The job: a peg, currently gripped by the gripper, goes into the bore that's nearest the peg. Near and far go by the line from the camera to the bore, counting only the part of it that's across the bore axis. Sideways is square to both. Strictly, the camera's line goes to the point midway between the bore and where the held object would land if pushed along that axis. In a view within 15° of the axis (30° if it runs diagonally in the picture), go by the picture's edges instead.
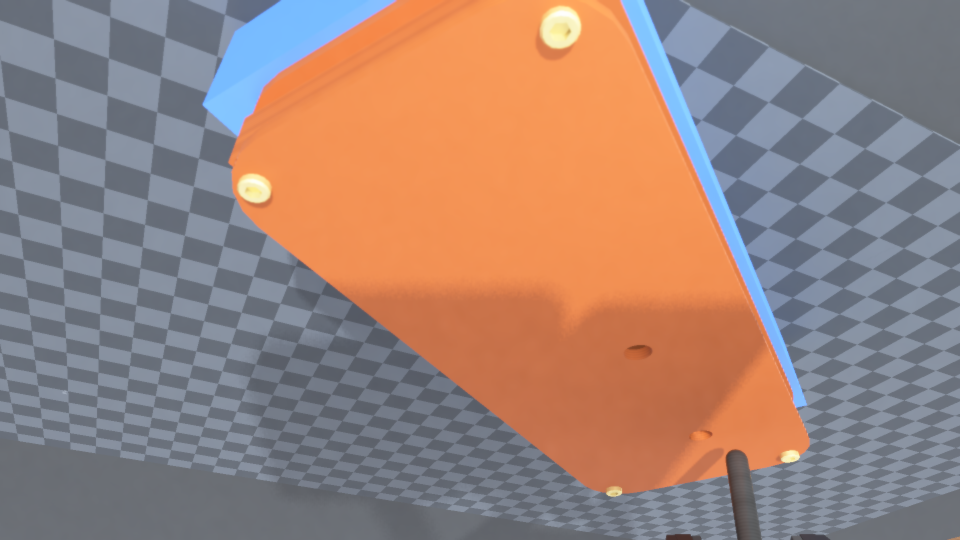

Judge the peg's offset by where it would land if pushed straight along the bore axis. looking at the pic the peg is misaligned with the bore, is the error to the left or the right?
to the right
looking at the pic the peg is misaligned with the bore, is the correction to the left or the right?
to the left
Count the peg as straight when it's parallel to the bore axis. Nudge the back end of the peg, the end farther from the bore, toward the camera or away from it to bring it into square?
Away from it
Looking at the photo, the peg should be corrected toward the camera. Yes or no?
Yes
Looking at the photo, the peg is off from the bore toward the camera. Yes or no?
No
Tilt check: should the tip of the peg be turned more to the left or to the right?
left
